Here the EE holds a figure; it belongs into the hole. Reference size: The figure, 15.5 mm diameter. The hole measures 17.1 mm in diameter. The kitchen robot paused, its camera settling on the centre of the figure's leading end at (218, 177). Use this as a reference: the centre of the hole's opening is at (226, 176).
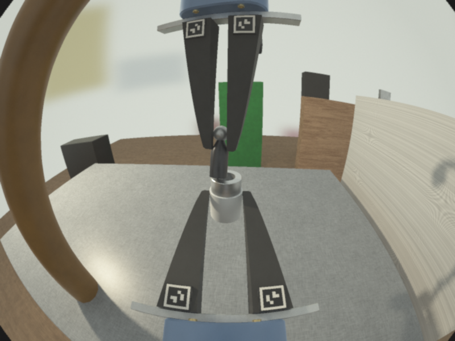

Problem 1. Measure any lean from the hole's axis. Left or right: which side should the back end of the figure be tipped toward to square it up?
Left
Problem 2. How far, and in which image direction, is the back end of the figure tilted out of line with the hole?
3.5° to the right
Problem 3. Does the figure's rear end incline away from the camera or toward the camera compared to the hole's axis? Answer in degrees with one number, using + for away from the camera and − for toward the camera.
20.0
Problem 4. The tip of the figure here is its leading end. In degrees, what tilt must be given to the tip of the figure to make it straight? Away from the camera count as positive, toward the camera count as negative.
+20.0°
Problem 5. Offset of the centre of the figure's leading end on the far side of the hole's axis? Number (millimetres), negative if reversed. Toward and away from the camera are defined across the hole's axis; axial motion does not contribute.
-8.5
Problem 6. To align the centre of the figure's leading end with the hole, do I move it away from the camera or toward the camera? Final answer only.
Away
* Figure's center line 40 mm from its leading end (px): (221, 131)
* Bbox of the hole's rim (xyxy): [217, 172, 235, 180]
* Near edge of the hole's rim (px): (226, 180)
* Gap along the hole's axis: 3.3 mm
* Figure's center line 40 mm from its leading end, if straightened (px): (218, 132)
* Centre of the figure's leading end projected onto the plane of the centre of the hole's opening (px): (218, 180)
